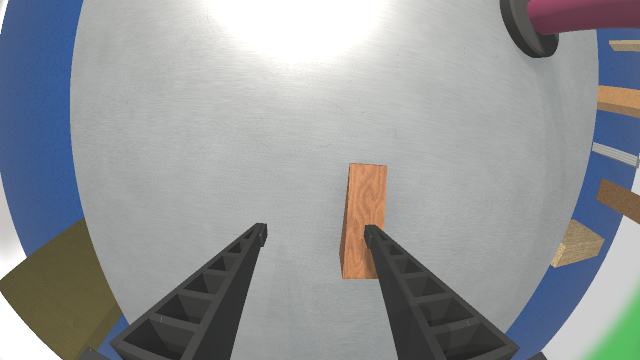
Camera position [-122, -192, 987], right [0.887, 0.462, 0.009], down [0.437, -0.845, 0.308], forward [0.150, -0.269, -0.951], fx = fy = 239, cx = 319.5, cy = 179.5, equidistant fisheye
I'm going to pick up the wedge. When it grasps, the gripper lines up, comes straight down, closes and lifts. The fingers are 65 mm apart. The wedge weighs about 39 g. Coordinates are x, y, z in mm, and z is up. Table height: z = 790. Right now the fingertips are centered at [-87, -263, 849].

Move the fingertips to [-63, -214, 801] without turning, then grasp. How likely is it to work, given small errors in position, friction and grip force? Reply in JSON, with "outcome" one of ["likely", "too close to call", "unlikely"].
{"outcome": "unlikely"}

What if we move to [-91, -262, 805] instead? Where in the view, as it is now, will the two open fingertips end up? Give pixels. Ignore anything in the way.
[272, 199] and [350, 200]

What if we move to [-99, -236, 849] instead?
[266, 187] and [370, 189]

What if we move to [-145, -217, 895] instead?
[170, 139] and [318, 136]

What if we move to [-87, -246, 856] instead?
[275, 213] and [380, 214]

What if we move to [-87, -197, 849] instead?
[312, 140] and [417, 144]

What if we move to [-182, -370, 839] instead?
[145, 260] and [200, 271]

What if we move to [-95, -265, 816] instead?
[265, 205] and [346, 206]
